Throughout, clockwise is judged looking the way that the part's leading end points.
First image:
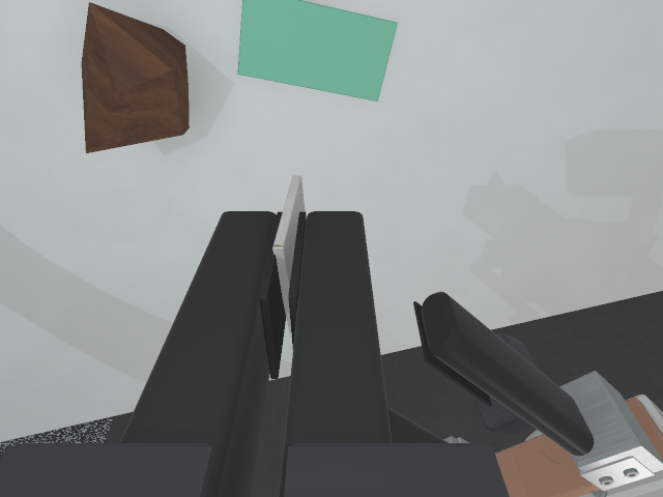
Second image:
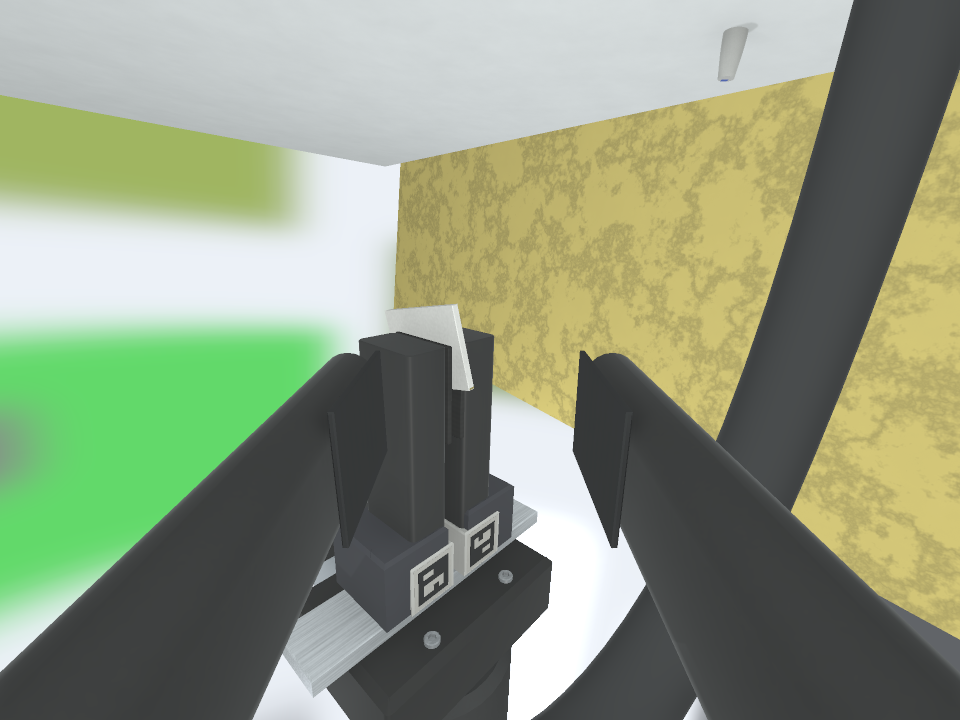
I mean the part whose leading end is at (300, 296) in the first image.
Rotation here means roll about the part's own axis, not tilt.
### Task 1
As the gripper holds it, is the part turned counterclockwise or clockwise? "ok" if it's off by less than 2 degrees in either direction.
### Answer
Clockwise
